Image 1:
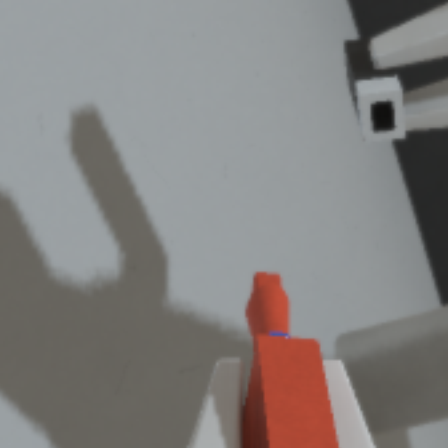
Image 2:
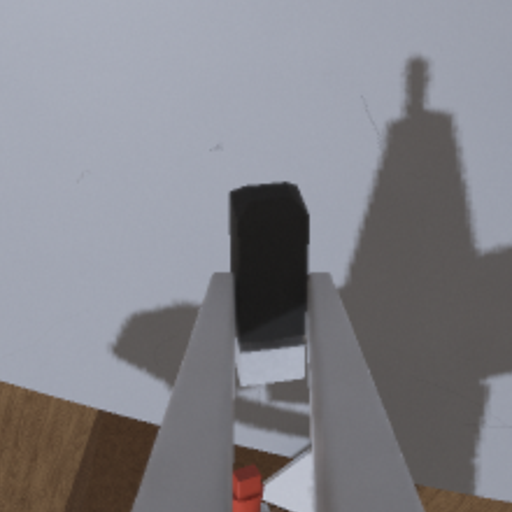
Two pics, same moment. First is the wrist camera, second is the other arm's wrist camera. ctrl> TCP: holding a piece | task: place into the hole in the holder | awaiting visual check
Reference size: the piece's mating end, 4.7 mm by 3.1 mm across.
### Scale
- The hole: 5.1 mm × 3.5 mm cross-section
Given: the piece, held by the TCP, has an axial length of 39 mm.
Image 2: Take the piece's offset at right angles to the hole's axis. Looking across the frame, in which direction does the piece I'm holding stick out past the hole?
To the left.

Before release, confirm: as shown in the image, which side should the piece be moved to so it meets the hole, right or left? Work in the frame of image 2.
Right

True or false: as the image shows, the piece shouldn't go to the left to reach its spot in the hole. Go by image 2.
True

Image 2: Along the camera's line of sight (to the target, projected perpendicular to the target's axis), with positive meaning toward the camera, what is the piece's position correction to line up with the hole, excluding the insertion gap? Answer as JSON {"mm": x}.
{"mm": 19.8}

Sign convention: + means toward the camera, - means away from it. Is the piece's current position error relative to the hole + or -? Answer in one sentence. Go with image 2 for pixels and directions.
The error is -.

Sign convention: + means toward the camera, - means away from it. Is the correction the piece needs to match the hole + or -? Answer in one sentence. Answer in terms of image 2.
The correction is +.
